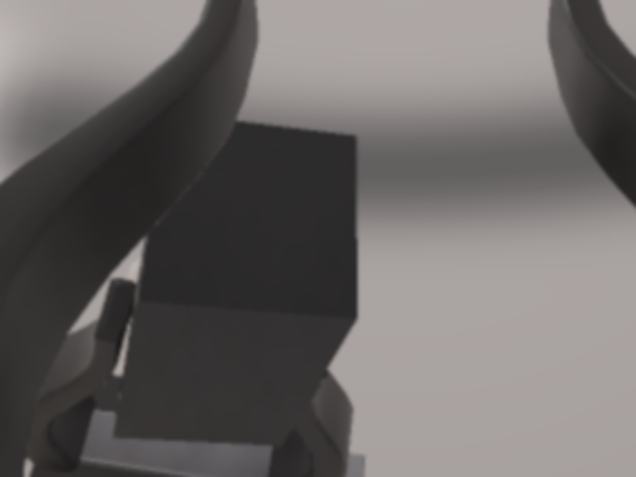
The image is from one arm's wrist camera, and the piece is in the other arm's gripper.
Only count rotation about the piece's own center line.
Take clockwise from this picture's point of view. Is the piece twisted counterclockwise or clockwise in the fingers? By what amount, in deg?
6° counterclockwise
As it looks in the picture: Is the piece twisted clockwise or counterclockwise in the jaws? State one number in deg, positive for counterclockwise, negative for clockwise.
6
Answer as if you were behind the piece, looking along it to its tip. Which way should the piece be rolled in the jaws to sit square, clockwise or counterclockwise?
counterclockwise
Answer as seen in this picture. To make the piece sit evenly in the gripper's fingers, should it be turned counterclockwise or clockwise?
clockwise
